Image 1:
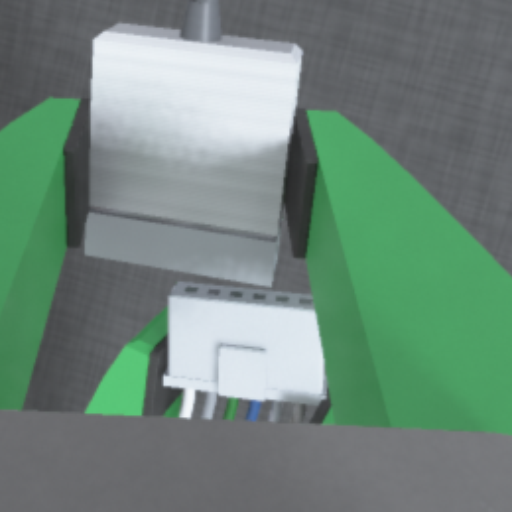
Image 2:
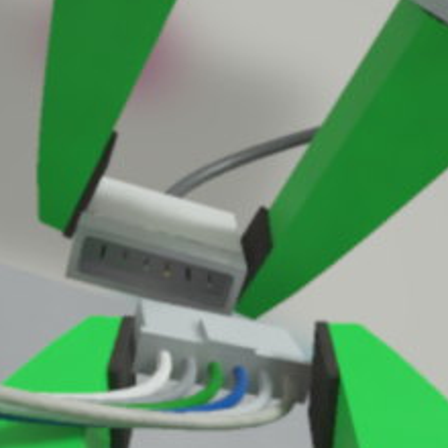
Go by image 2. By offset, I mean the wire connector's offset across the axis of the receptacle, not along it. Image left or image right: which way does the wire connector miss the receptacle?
Image right

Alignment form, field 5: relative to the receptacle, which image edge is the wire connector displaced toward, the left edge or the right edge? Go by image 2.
Right edge

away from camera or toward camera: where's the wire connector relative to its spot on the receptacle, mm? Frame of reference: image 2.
away from camera, 8 mm

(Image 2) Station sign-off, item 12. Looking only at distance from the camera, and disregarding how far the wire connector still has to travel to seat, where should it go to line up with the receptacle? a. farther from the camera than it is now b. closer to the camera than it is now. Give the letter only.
b

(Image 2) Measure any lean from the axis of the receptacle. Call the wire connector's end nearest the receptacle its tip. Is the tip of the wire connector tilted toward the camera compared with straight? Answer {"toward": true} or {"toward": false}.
{"toward": false}

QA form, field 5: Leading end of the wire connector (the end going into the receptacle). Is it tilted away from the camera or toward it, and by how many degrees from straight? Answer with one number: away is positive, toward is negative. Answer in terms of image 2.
3°

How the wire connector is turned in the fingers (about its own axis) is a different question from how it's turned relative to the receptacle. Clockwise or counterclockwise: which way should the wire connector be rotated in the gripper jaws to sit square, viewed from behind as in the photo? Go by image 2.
Counterclockwise

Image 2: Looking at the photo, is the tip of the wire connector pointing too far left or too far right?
It's pointing too far left.

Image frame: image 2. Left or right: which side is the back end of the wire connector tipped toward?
Right
